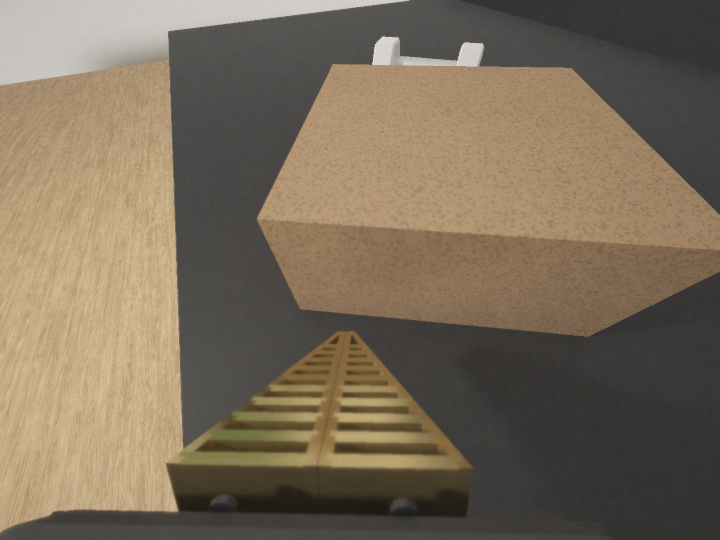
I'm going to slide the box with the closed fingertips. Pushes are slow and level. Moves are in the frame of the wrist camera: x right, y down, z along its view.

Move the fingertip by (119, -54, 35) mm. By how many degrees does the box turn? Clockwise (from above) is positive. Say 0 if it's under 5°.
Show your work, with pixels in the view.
The push goes from (346, 343) to (529, 246).
In the view, it goes mostly right.
The center of mass is at (443, 181). Projected to the push's height, it's at (444, 176).
The push's line passes below the center of mass.
Pushing right, below the center of mass, turns it counterclockwise.
Answer: -18

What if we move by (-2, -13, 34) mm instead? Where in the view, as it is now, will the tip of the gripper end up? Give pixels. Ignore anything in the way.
(346, 308)

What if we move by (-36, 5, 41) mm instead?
(296, 334)

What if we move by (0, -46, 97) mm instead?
(352, 261)

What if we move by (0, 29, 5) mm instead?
(347, 394)

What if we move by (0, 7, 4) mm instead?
(346, 354)

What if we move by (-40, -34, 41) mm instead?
(290, 275)

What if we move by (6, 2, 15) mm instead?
(358, 340)

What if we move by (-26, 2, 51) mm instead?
(314, 325)
